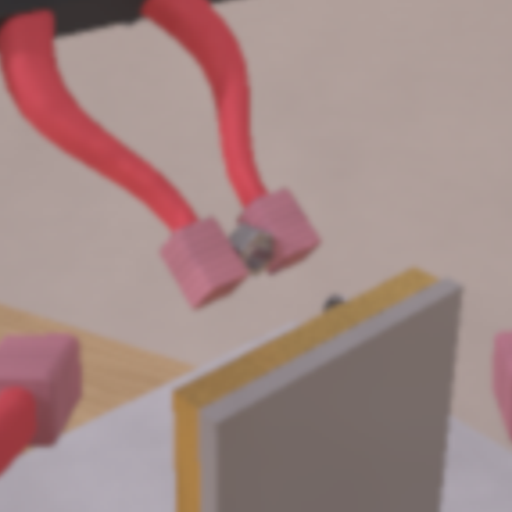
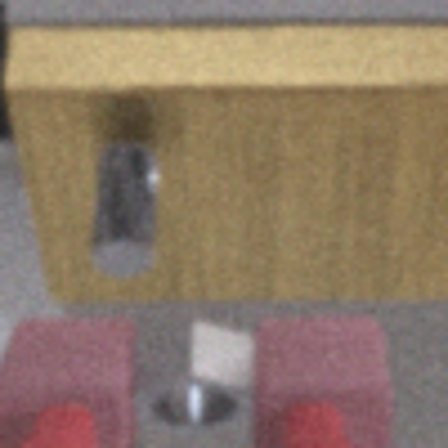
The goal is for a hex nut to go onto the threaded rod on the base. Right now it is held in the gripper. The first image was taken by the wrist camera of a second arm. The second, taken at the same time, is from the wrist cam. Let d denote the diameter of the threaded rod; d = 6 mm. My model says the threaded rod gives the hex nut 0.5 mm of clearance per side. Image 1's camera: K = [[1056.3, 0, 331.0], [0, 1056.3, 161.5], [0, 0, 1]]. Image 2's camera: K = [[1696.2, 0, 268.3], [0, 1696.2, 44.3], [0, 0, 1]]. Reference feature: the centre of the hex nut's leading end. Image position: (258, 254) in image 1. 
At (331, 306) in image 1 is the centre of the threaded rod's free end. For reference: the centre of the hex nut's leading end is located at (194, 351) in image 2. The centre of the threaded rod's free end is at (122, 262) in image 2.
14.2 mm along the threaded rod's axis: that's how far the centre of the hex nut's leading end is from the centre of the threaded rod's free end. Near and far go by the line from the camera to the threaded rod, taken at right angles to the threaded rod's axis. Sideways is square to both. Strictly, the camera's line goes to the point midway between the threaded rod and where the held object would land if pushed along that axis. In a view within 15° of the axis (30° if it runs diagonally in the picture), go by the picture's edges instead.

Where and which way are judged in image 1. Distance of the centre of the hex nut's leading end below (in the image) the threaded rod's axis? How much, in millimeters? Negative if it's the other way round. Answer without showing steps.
-2.0
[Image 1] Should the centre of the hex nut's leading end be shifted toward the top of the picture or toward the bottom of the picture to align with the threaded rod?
down
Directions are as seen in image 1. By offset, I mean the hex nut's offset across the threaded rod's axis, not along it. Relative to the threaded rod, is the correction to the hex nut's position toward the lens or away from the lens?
Away from the lens
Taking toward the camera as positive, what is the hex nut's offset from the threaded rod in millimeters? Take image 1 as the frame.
11.4 mm
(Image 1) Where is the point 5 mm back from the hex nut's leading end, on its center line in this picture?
(241, 246)
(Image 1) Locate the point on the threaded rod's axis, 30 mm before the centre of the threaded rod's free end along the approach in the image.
(235, 252)
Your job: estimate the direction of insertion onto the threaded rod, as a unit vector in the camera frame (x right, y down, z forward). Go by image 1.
[0.71, 0.31, -0.63]
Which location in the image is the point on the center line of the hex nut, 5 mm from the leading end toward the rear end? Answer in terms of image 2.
(194, 406)
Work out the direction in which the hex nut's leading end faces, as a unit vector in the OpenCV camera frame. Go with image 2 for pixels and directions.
[-0.03, -0.78, 0.63]
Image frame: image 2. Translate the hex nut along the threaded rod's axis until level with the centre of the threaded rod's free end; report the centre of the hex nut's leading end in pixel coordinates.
(198, 208)
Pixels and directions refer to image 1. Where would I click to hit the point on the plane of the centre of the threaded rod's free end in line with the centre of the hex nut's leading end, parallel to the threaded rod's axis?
(306, 281)
